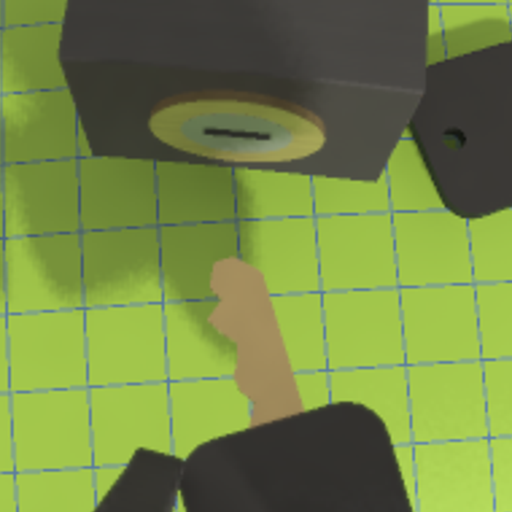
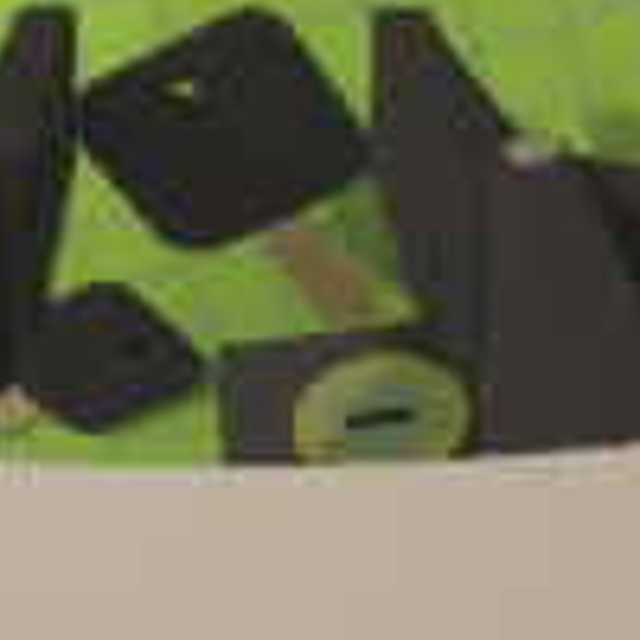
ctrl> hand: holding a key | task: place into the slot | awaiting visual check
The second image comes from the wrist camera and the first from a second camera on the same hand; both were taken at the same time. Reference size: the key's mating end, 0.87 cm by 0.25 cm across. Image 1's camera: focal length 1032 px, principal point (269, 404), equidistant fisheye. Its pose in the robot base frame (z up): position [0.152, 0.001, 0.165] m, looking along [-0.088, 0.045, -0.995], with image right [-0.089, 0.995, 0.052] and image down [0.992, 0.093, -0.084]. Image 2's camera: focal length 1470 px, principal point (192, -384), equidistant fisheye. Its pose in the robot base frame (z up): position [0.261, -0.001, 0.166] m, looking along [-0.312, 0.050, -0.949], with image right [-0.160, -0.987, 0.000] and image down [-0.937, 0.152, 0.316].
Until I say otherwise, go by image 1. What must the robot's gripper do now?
Tilt the key's tail end 22° left, pivoting on its tip. Roll it 2° clockwise, as seen from its tail end. Move the key 4.2 mm toward the camera. Then slide it straight in.
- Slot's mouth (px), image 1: (236, 133)
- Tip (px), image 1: (224, 261)
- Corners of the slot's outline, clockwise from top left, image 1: (202, 127), (271, 133), (269, 140), (203, 134)
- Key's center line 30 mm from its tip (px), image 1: (290, 481)
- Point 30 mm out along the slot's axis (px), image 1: (214, 359)
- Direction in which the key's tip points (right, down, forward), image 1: [-0.29, -0.95, 0.09]
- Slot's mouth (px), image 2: (380, 418)
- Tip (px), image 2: (366, 314)
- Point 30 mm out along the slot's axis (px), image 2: (359, 262)
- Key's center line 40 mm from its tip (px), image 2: (204, 113)
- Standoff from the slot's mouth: 16.5 mm
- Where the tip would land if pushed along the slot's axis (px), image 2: (377, 395)
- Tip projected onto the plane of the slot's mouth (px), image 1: (236, 144)
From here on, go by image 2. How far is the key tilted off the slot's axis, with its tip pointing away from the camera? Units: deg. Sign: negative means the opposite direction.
+2
